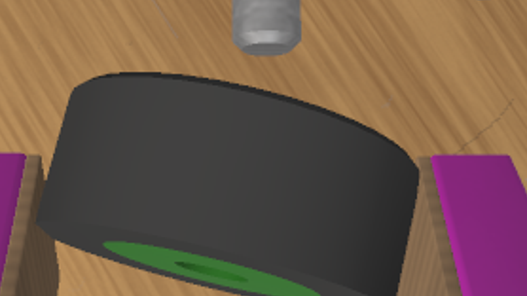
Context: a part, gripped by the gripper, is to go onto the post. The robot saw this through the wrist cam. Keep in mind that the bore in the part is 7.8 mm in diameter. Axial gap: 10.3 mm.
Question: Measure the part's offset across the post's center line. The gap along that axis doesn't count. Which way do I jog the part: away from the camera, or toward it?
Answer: away
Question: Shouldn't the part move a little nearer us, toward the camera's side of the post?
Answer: No
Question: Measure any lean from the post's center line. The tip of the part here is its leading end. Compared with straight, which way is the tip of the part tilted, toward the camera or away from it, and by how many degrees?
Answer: Away from the camera, 4°
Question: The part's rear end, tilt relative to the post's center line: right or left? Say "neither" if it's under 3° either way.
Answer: Left
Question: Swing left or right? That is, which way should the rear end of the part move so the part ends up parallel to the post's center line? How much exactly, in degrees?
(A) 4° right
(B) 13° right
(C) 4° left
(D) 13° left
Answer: B
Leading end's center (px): (244, 136)
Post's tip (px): (266, 49)
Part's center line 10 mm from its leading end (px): (222, 227)
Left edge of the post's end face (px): (241, 49)
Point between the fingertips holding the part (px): (226, 218)
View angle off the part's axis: 76°
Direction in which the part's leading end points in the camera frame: [0.24, -0.95, 0.19]
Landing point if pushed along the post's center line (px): (244, 41)
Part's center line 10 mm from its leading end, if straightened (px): (244, 231)
